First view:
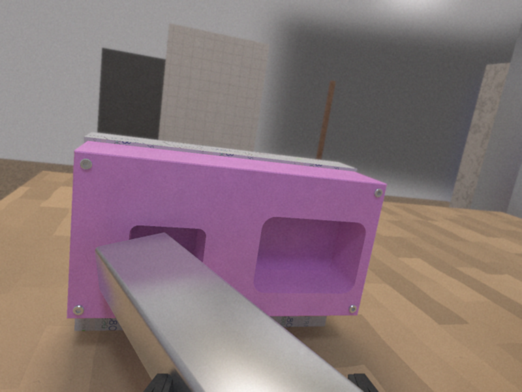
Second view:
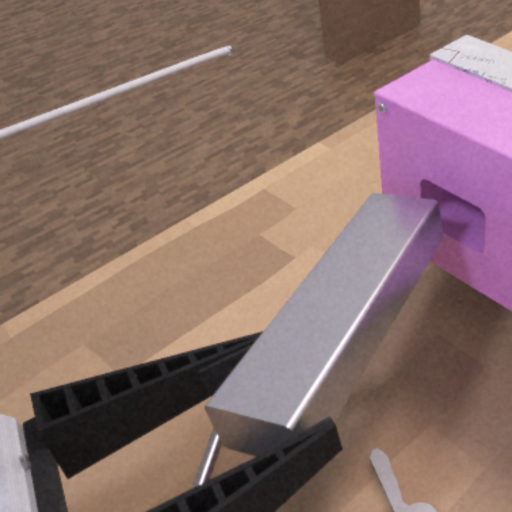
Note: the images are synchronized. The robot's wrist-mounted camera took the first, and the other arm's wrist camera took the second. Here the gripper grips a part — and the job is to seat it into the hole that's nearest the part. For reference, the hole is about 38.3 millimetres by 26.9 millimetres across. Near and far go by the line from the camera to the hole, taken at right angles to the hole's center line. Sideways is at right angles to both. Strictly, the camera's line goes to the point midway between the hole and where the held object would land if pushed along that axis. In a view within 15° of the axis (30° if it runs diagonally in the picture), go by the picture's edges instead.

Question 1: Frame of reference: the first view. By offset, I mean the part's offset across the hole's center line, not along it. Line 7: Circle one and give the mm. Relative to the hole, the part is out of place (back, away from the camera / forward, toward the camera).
Forward, toward the camera, 1.3 mm
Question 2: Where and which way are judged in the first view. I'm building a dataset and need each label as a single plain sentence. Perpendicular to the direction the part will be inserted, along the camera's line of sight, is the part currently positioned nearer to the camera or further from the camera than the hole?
It is positioned nearer to the camera.
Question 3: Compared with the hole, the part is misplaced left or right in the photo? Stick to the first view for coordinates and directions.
Left
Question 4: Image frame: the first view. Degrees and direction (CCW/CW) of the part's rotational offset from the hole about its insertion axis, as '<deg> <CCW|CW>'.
8.8 CCW
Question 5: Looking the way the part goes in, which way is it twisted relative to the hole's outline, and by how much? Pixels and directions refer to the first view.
Counterclockwise, 8.8°
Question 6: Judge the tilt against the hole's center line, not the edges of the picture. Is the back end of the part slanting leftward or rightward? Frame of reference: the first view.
It slants rightward.
